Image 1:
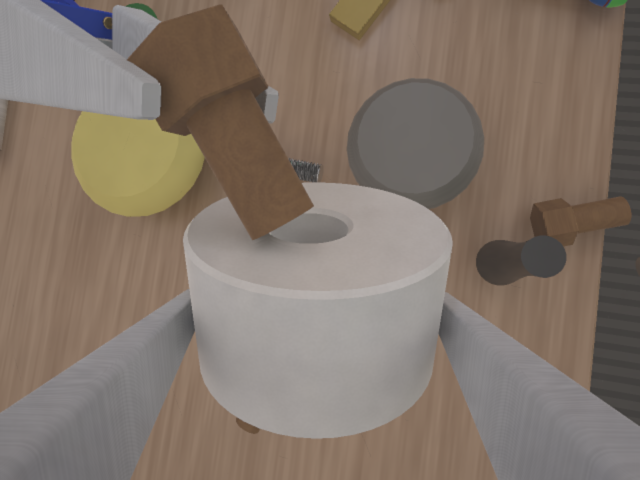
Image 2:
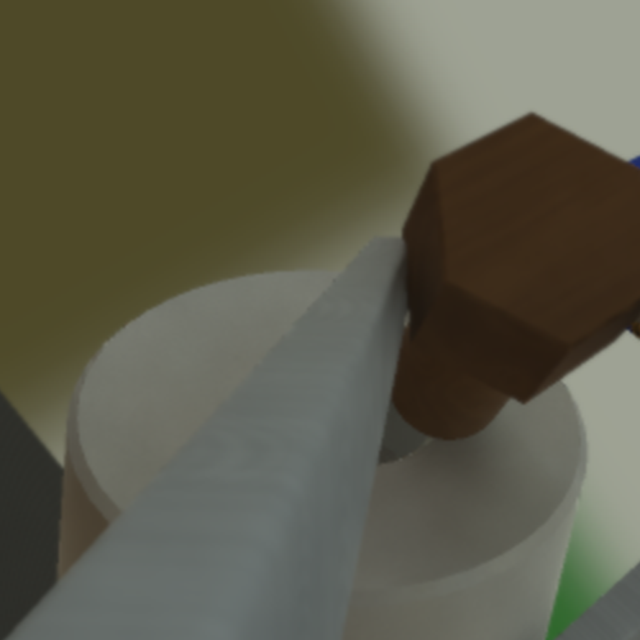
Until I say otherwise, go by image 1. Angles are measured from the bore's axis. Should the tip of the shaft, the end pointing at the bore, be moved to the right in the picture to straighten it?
No

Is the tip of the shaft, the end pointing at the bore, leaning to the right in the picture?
Yes

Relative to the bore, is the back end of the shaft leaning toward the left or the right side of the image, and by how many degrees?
Toward the left side, 28 degrees

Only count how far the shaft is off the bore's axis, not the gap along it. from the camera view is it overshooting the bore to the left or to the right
to the left

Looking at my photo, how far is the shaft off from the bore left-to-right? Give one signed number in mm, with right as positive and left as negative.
-7.8 mm

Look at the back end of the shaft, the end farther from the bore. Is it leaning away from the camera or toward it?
Away

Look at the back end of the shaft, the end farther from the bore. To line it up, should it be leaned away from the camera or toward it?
Toward it

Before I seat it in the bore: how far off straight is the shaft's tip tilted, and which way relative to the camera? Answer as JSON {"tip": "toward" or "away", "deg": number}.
{"tip": "toward", "deg": 19}

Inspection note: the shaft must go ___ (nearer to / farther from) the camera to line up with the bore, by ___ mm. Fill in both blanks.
Farther from, 11.9 mm

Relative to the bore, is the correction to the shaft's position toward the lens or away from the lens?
Away from the lens
